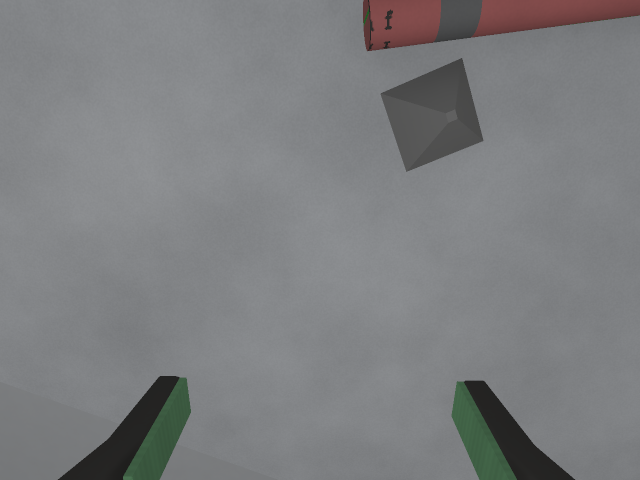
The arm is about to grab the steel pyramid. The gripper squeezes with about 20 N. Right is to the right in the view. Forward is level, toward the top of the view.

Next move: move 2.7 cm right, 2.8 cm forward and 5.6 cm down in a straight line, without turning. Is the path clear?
Yes
